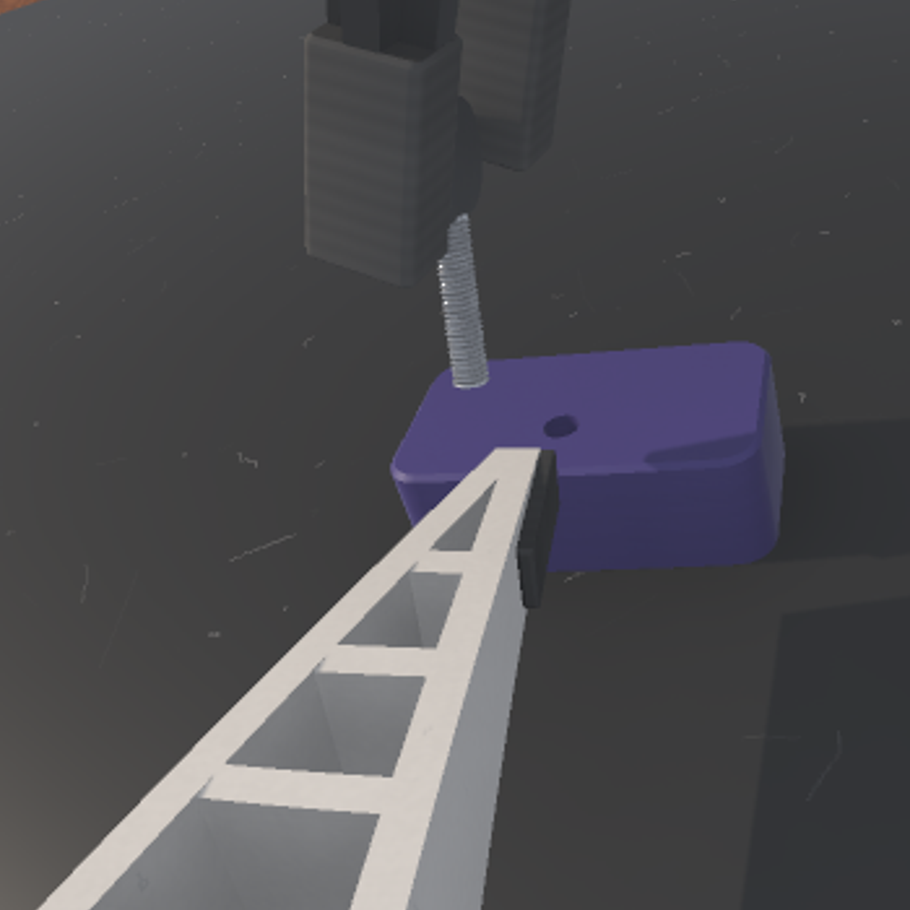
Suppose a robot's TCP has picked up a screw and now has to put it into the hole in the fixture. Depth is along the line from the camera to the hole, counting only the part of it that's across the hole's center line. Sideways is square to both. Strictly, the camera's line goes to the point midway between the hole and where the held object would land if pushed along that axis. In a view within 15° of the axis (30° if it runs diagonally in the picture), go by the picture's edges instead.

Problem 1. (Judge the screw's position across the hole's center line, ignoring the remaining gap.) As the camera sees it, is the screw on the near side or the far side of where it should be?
the near side

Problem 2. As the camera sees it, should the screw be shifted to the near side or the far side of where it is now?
the far side

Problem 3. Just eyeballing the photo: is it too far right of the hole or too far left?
It's too far left.

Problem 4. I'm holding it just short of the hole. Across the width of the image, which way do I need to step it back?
To the right.

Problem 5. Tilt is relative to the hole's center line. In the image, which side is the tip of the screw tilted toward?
Left

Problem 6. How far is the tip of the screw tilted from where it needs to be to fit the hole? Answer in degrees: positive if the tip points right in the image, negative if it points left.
-8.5°

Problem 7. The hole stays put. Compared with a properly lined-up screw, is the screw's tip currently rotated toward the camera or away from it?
The tip is rotated 13.1° toward the camera.

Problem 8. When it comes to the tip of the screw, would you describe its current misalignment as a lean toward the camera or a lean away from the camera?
Toward

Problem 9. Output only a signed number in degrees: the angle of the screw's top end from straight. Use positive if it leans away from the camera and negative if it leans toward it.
13.1
